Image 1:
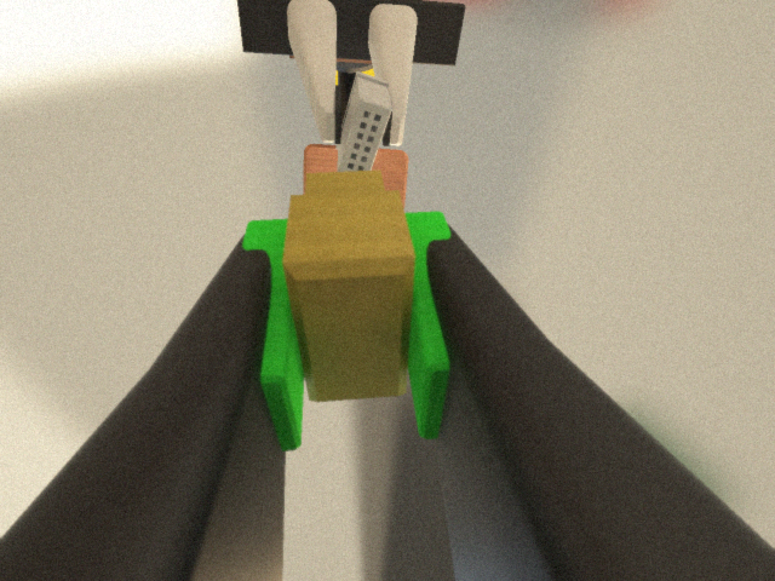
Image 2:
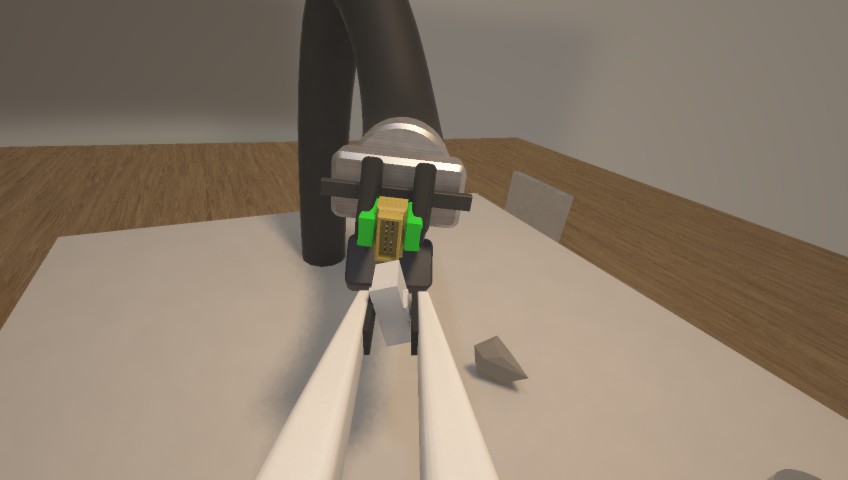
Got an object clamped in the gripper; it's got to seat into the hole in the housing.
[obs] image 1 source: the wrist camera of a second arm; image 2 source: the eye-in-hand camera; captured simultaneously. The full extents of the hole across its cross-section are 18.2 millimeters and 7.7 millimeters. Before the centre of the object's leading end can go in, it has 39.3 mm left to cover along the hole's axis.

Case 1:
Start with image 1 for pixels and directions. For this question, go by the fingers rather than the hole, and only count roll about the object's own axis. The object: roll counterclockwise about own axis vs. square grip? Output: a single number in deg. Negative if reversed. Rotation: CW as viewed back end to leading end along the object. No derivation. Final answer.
14
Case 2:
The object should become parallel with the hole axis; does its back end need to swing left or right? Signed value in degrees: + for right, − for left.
-1
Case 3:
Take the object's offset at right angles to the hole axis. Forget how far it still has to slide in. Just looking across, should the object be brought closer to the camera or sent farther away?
closer
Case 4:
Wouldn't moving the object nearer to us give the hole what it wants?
Yes
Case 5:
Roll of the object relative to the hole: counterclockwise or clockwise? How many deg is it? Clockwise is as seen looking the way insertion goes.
Counterclockwise, 19°
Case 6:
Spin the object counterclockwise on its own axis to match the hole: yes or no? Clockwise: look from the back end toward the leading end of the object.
No
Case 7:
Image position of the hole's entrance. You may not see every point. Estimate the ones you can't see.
(347, 232)
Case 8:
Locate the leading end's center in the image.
(363, 142)
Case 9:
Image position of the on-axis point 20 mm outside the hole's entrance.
(344, 173)
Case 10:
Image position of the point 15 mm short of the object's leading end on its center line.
(361, 118)
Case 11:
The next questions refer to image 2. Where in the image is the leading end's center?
(394, 285)
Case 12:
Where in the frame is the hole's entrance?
(388, 240)
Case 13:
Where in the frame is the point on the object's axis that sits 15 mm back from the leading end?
(392, 313)
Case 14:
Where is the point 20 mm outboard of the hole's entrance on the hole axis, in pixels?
(384, 262)
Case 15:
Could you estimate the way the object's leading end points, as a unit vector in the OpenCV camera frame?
[-0.02, -0.42, 0.91]
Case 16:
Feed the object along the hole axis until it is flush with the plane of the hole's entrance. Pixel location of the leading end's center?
(400, 236)
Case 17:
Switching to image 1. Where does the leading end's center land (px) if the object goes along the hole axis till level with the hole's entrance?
(378, 242)
